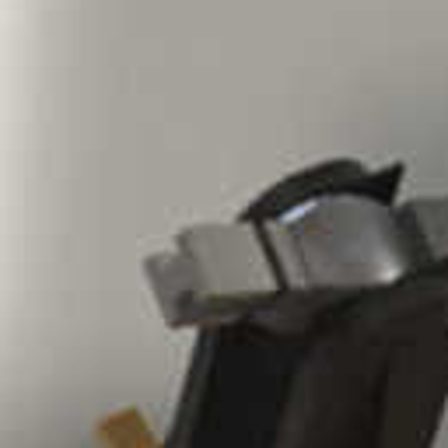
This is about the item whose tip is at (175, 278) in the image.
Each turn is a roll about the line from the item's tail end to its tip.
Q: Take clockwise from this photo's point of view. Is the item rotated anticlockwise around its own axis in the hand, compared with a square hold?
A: no

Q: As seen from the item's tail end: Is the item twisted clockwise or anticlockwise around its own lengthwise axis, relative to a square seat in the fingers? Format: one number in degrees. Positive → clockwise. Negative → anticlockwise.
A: -15
